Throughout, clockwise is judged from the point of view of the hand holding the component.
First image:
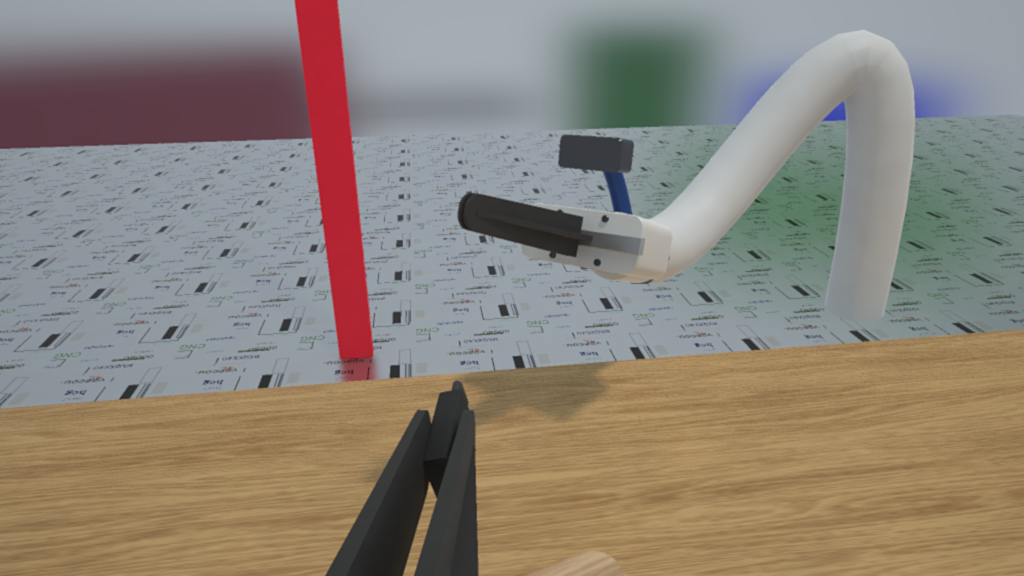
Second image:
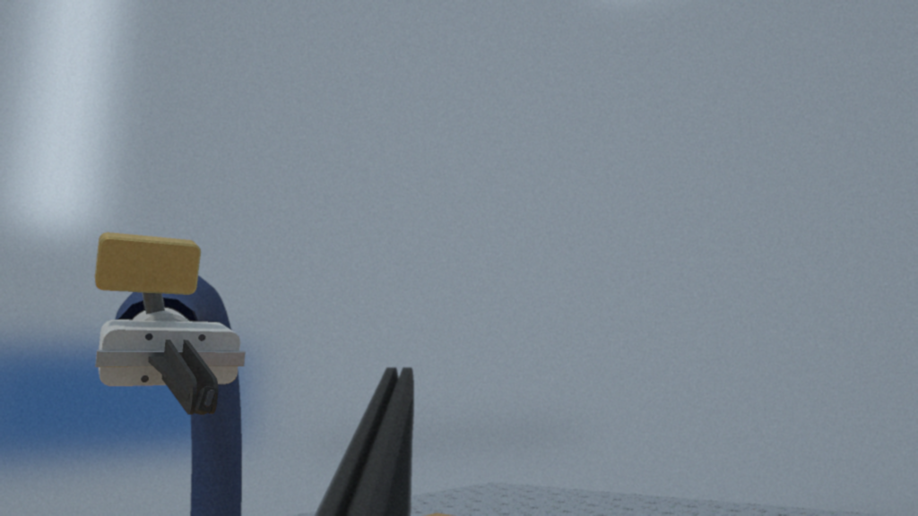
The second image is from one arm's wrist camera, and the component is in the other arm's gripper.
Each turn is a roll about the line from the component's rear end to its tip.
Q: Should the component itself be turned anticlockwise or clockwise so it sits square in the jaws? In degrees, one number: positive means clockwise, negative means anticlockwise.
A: 15

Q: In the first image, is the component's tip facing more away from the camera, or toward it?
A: away

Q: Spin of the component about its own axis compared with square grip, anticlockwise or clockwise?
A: anticlockwise
